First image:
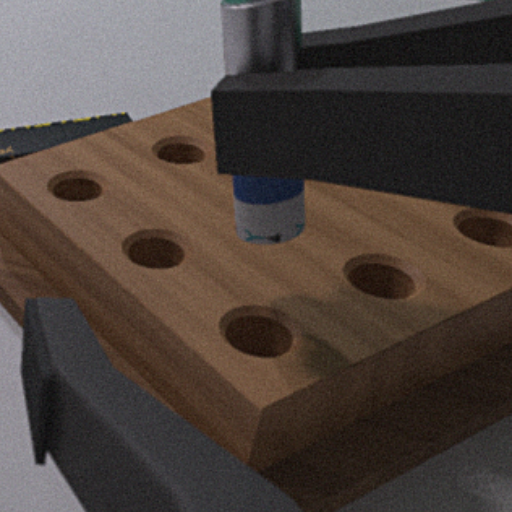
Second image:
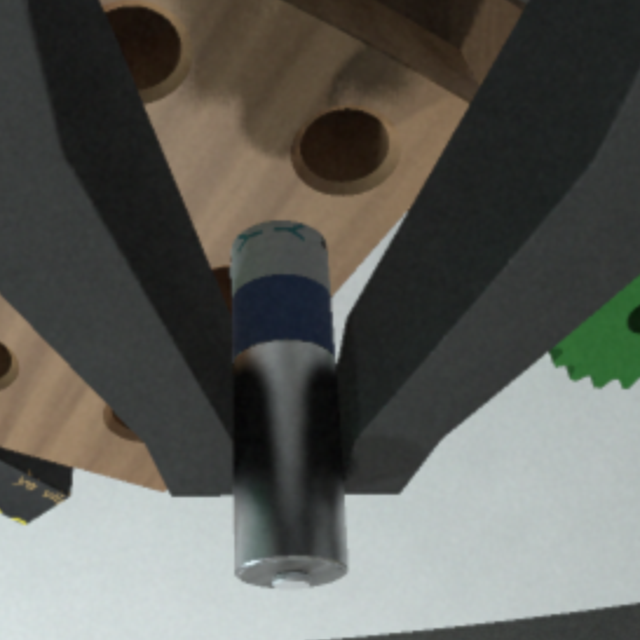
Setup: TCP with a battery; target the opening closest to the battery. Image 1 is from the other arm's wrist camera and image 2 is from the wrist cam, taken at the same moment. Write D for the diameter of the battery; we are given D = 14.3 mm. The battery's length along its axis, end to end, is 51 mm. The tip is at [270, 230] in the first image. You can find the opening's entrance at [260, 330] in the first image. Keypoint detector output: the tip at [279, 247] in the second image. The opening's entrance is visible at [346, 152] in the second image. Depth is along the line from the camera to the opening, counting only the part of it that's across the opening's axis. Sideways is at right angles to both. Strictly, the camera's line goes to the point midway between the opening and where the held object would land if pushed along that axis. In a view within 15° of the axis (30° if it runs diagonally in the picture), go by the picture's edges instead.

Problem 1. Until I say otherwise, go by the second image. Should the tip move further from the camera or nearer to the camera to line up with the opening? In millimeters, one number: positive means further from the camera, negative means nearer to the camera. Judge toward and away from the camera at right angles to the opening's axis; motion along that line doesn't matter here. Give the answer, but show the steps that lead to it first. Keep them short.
The second image: tip at [279, 247], opening at [346, 152]
The first image: tip at [270, 230], opening at [260, 330]
Let g be the gap along the axis, d the offset away from the second image's camera, and s the offset to the right in the second image
s ≈ -12.8 mm
In the second image it looks 11.8 mm out along the axis: 0.57 g + 0.82 d + 0.06 s = 11.8
In the first image it looks 22.2 mm out along the axis: 0.77 g - 0.01 d - 0.64 s = 22.2
Solving: g = 18.2 mm, d = 2.7 mm
Answer: -2.7
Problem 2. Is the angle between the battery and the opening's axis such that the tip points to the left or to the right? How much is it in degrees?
4° right
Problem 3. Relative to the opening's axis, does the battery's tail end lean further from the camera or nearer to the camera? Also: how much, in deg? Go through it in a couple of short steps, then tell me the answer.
If it were straight, the battery would be seen about 40° from end-on
It's seen about 53° from end-on
Its tail end leans 53 - 40 = 13° further from the camera, so its tip points nearer to the camera
Answer: 13° further
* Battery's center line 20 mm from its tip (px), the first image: [266, 145]
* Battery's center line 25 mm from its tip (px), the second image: [285, 396]
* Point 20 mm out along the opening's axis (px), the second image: [363, 228]
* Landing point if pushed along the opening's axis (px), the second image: [271, 177]
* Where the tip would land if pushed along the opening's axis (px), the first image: [255, 294]
